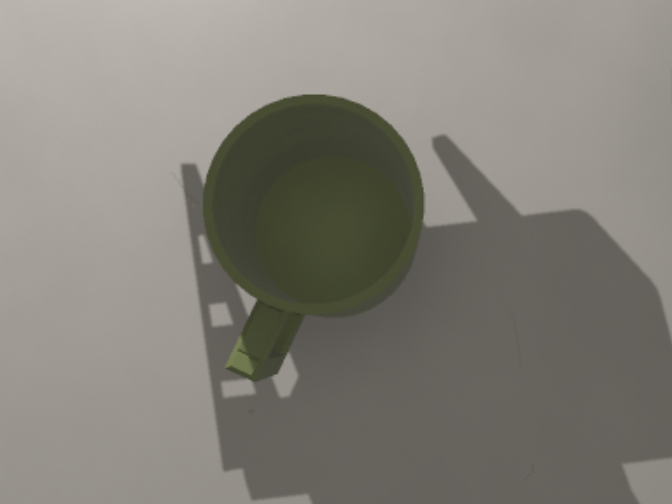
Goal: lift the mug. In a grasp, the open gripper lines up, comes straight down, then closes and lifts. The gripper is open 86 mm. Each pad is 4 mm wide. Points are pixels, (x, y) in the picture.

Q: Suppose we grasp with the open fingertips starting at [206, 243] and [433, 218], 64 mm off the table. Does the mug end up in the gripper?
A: Yes.
